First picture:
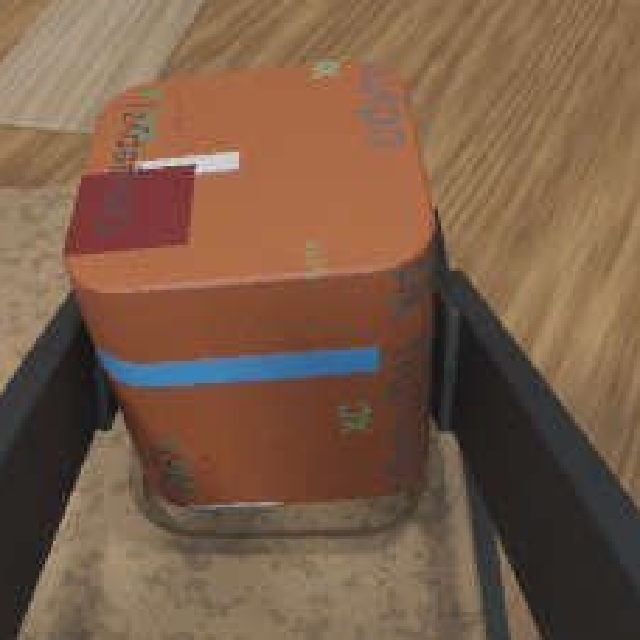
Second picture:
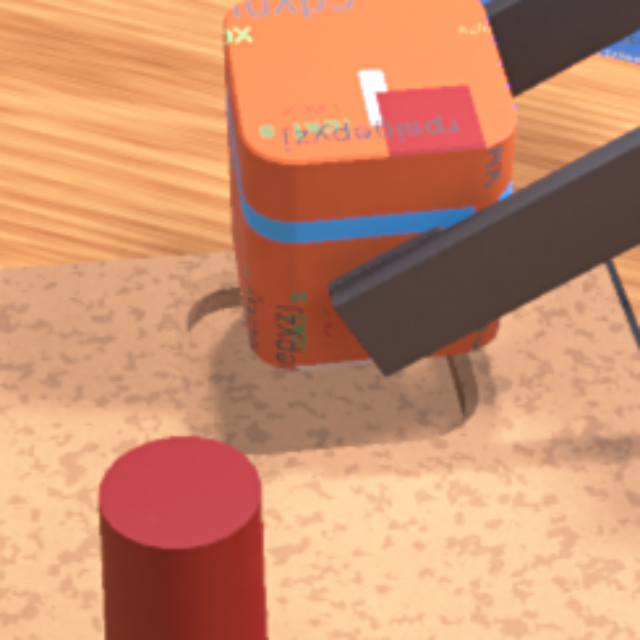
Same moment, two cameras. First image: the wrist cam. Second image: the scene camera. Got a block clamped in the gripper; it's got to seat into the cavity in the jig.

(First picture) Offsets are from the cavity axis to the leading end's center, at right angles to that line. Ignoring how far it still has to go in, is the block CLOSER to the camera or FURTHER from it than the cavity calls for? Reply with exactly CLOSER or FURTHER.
CLOSER
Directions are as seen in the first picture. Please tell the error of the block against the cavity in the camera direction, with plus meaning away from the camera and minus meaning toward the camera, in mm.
-6.3 mm
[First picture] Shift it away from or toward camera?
Away
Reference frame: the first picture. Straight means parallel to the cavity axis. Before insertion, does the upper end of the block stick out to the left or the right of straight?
left
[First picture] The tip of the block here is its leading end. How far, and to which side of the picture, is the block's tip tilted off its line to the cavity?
6° to the right
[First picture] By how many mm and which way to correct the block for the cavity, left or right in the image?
1.3 mm left
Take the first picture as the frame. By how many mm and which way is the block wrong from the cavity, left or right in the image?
1.3 mm right
